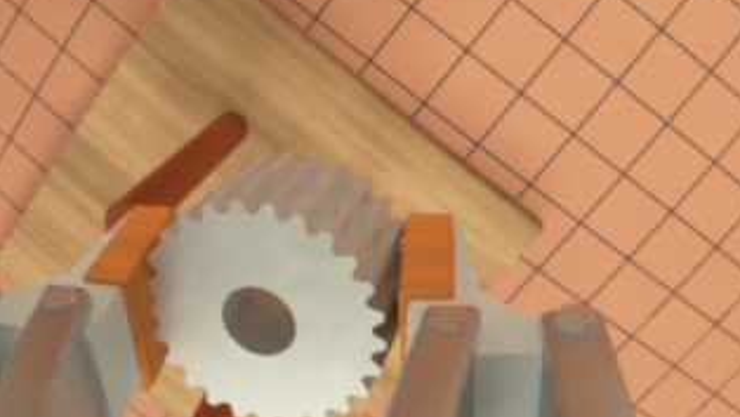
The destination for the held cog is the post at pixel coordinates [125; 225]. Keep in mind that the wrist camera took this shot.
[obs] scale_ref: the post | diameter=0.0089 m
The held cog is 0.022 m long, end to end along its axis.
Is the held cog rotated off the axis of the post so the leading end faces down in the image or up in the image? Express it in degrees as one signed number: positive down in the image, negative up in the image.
0

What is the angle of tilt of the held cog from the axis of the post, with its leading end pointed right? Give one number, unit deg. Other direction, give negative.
6
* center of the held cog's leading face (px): [307, 257]
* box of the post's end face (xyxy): [104, 202, 148, 247]
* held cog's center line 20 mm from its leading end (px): [264, 313]
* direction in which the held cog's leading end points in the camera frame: [0.15, -0.16, 0.98]
